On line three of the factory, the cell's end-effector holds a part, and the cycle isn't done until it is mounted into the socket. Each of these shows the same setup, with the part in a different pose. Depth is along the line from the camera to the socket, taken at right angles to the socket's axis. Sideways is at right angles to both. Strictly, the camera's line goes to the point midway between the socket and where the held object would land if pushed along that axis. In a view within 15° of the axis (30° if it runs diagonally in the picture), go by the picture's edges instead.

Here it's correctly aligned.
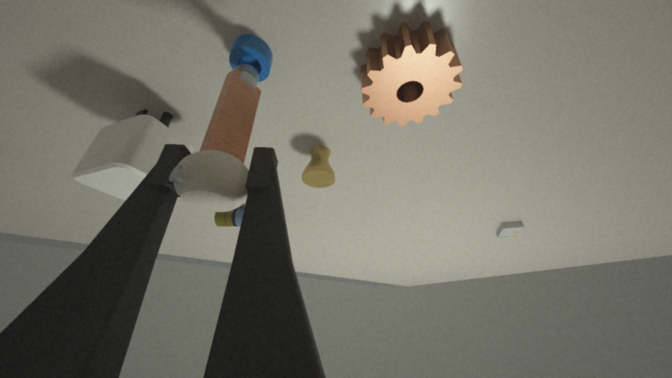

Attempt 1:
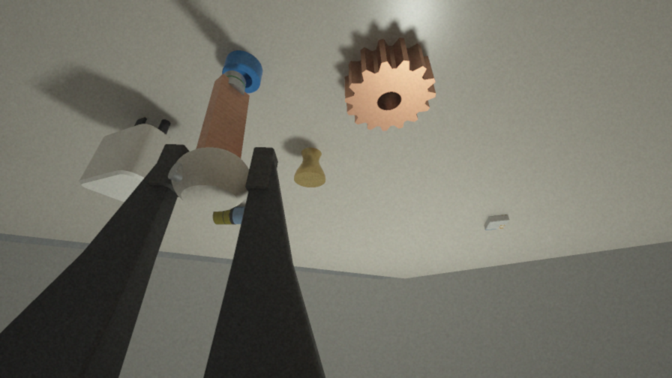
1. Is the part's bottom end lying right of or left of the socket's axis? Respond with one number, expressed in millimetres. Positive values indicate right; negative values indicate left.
-2

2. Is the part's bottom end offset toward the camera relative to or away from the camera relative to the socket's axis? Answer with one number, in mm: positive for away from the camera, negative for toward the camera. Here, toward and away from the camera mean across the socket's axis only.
-5

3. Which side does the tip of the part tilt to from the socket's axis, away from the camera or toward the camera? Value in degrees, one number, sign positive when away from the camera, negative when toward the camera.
8.0

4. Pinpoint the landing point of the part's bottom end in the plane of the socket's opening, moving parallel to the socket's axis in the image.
(237, 68)

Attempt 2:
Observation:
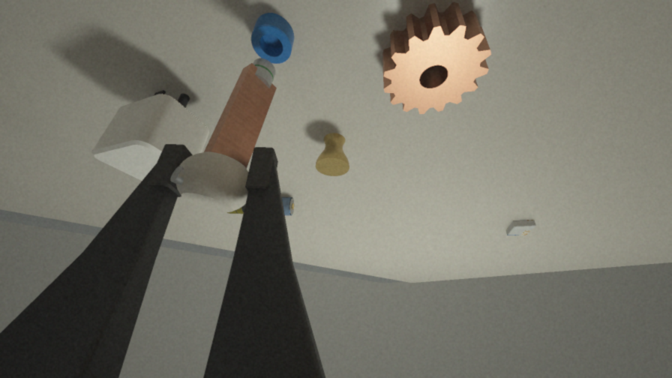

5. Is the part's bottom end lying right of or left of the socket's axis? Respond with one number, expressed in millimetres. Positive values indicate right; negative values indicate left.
0

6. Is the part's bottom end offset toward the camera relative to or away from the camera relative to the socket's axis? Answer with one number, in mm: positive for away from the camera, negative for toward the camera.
2

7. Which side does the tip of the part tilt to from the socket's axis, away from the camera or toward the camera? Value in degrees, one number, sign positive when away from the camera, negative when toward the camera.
-5.9

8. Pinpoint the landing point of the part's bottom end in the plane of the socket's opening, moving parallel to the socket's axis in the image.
(270, 50)

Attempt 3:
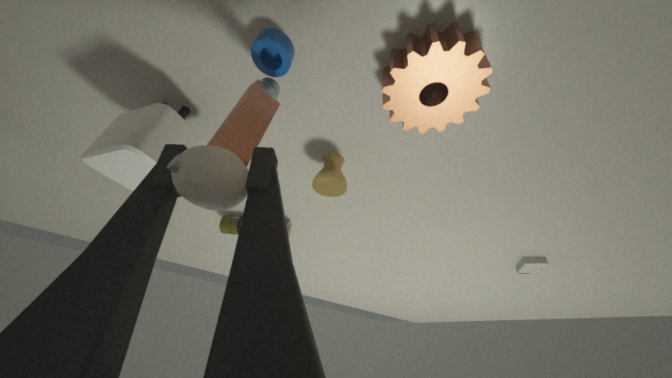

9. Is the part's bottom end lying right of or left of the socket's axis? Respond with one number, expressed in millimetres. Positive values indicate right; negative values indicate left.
4

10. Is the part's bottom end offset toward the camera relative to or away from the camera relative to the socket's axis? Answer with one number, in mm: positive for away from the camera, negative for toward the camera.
7

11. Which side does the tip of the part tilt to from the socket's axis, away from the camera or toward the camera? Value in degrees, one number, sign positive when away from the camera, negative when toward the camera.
0.0

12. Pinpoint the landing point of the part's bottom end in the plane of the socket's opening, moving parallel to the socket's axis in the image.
(274, 78)

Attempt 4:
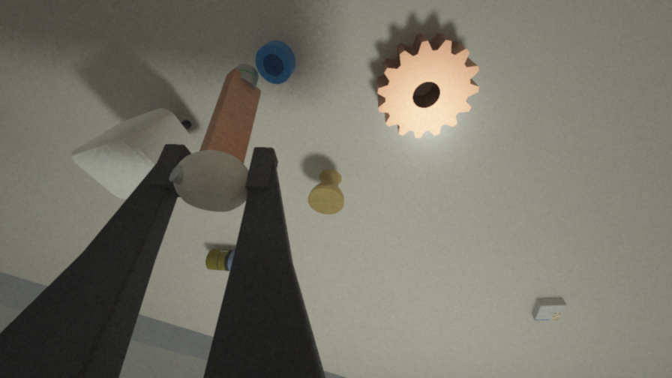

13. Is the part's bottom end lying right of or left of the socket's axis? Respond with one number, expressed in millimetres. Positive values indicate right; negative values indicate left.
-7

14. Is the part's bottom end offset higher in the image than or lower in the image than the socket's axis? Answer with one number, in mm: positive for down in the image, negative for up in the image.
0

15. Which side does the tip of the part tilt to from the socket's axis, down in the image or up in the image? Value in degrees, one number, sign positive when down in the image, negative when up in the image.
-19.8

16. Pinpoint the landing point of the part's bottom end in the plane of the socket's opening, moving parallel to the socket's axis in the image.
(258, 64)

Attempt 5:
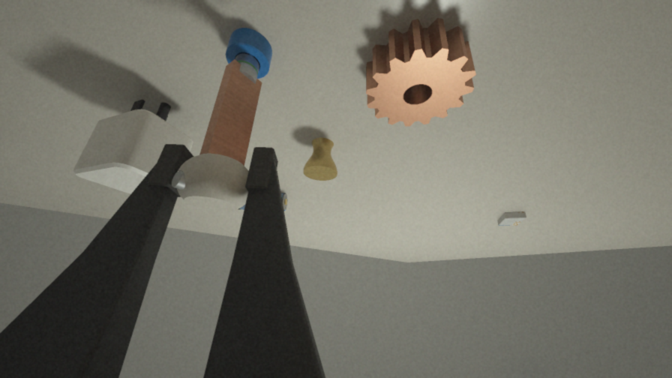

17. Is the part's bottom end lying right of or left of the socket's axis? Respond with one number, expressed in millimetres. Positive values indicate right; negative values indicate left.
0

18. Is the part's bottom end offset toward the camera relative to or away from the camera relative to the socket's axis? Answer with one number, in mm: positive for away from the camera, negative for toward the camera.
0

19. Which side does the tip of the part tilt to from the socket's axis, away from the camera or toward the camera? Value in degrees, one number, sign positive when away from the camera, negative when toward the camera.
0.0

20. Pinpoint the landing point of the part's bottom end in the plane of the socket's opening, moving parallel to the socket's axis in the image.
(247, 63)

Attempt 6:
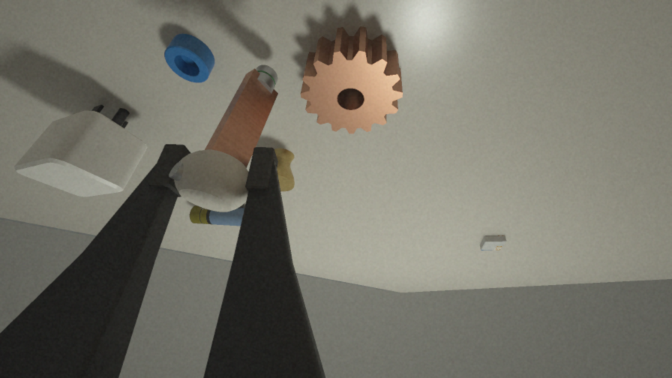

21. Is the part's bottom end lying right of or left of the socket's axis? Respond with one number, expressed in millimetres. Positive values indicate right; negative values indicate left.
26

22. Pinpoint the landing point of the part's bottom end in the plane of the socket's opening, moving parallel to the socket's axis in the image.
(267, 73)

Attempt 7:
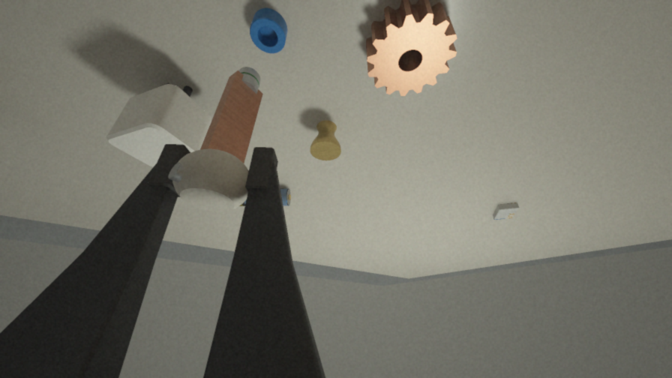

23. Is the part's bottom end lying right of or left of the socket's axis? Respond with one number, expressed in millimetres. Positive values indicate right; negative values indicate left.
-3

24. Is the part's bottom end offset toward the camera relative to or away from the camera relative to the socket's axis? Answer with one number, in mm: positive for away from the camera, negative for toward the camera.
1

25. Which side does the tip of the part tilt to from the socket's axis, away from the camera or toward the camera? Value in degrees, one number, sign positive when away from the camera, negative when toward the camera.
1.6

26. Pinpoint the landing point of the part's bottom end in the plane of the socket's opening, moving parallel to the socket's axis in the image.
(261, 37)
